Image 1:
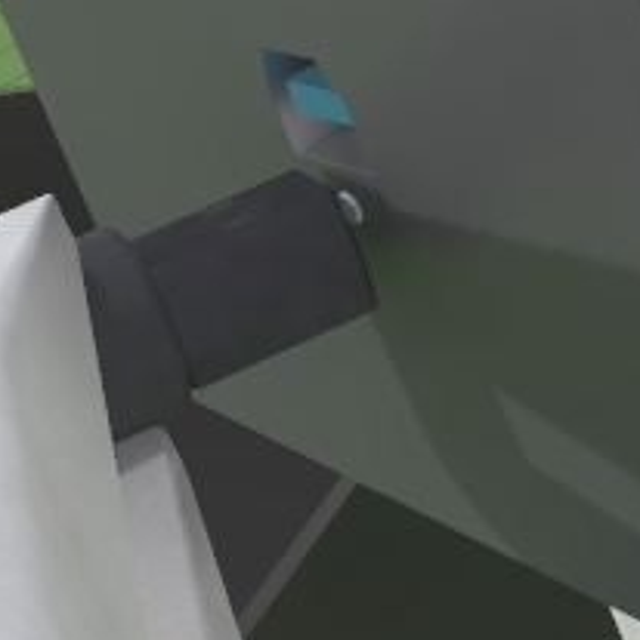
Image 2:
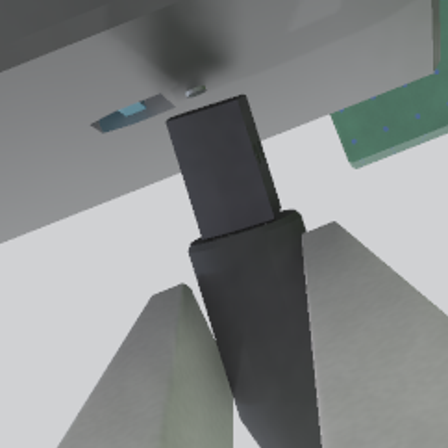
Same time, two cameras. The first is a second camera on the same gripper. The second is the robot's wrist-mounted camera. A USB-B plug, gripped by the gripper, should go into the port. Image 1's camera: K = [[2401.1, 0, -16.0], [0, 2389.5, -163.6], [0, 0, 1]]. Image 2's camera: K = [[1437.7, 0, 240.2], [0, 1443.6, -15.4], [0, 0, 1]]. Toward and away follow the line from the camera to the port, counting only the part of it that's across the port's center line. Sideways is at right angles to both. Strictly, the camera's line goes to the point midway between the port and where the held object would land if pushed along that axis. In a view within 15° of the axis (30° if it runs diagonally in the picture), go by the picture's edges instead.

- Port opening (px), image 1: [311, 110]
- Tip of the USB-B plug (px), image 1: [335, 233]
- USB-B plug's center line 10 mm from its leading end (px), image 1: [182, 301]
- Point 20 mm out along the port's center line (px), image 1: [35, 285]
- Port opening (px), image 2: [132, 114]
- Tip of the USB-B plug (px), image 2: [205, 106]
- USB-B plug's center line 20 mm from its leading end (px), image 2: [268, 307]
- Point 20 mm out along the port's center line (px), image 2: [201, 312]
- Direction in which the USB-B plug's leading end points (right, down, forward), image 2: [-0.30, -0.95, 0.06]
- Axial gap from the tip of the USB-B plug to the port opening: 2.0 mm
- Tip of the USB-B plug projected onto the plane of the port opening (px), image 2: [198, 86]
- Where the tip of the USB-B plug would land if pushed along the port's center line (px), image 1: [362, 215]

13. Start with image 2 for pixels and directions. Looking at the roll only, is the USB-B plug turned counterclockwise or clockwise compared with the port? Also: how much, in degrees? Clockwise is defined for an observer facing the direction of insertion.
Counterclockwise, 3°

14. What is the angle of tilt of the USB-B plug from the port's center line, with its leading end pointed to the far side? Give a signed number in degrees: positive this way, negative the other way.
-13

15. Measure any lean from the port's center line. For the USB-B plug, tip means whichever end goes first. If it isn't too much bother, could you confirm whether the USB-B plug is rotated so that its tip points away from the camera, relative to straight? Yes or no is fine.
No

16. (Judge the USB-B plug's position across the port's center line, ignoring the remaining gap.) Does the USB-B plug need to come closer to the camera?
No.

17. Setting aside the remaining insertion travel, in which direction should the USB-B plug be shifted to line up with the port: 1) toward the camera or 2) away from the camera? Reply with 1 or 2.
2
